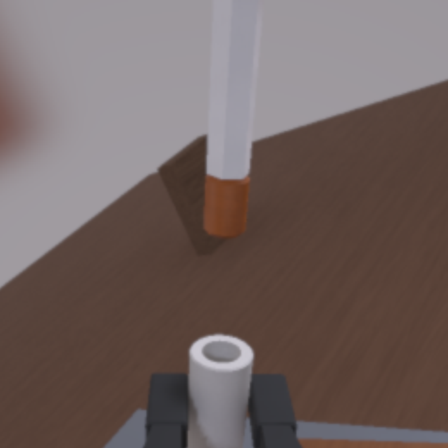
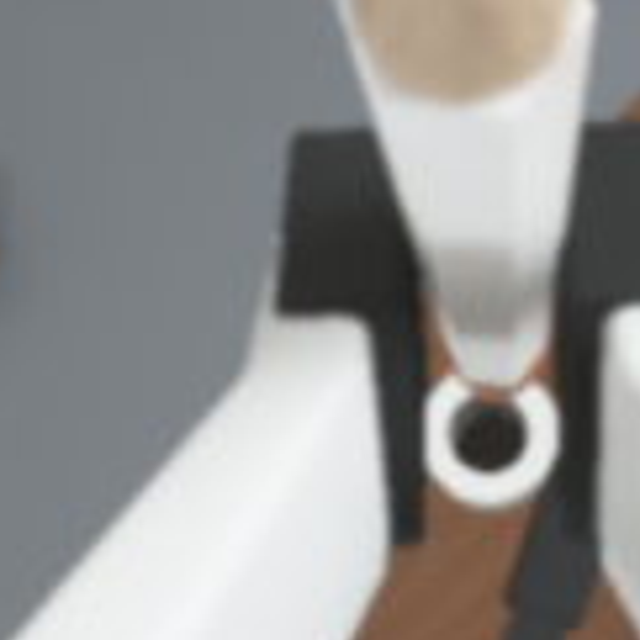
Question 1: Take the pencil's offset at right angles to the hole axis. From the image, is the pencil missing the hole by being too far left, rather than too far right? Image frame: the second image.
No

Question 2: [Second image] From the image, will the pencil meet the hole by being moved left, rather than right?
Yes

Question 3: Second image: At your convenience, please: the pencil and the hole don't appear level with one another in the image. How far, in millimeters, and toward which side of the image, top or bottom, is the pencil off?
Toward the top, 5 mm

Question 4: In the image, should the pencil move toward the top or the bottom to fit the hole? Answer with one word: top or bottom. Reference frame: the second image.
bottom

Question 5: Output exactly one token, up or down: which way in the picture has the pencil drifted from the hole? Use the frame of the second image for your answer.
up
